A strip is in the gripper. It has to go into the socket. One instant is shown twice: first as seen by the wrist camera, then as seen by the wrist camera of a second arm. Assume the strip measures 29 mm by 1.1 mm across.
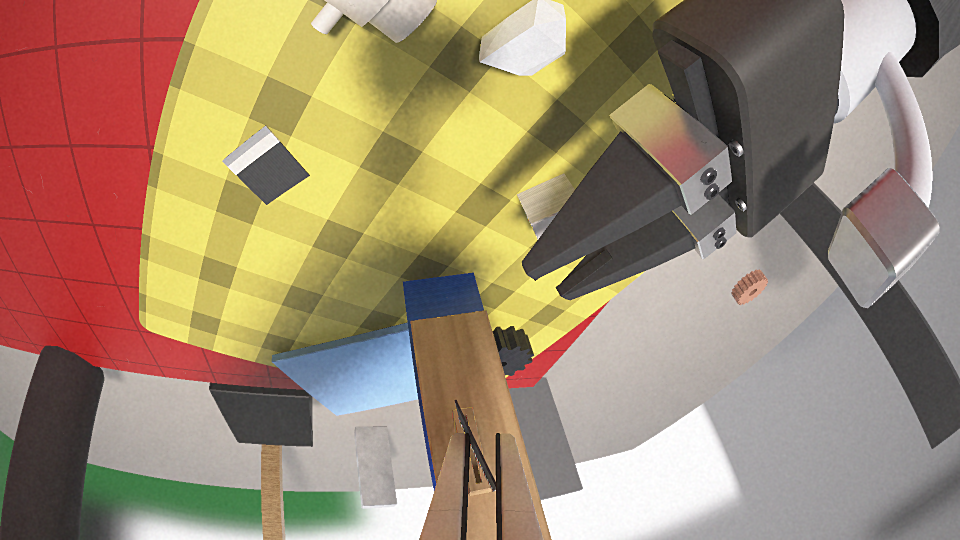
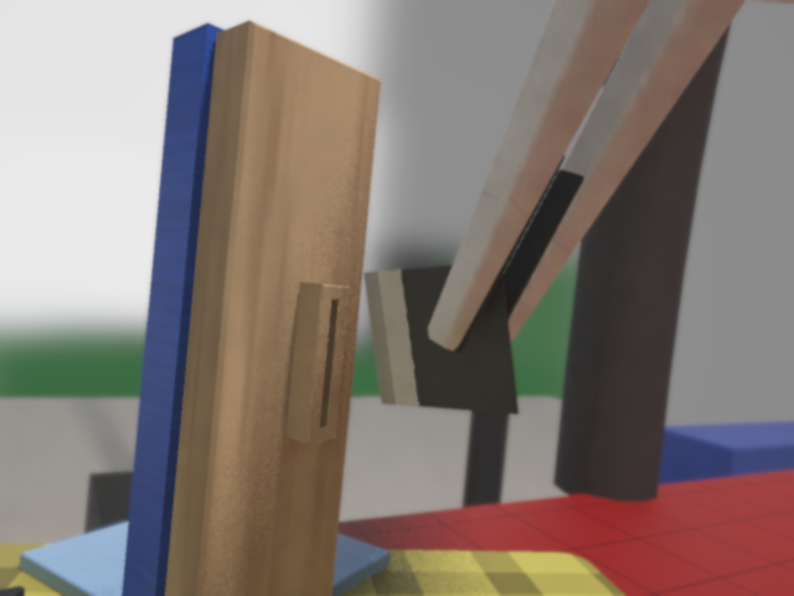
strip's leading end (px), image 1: (476, 456)
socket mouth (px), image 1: (471, 448)
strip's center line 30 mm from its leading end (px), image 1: (475, 444)
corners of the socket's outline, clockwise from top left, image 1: (461, 415), (466, 414), (481, 482), (476, 483)
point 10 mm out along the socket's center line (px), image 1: (472, 441)
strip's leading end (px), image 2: (374, 338)
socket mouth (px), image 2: (329, 363)
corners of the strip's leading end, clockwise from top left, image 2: (363, 273), (366, 272), (384, 401), (381, 403)
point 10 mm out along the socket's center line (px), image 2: (359, 370)
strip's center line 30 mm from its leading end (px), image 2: (496, 338)
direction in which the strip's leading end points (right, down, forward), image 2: [-0.79, 0.04, 0.61]
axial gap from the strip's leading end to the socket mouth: 13.8 mm
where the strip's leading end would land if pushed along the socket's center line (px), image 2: (332, 331)
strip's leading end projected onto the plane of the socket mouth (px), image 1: (475, 465)

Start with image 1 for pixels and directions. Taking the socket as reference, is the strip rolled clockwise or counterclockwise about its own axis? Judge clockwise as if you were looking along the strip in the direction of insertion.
counterclockwise

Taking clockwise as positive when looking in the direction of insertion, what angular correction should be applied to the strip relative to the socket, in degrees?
12.6°

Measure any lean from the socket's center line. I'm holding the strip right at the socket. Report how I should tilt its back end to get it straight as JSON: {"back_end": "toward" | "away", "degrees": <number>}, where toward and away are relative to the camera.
{"back_end": "away", "degrees": 8.2}

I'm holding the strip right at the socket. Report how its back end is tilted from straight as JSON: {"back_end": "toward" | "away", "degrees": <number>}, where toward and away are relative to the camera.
{"back_end": "toward", "degrees": 8.2}

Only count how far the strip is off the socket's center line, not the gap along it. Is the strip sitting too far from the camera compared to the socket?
No

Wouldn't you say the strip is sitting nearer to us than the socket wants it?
Yes

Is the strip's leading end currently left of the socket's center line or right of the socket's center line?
right

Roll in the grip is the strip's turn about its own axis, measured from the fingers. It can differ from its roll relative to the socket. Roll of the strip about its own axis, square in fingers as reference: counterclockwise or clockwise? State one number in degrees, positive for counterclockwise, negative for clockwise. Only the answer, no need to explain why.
25.5
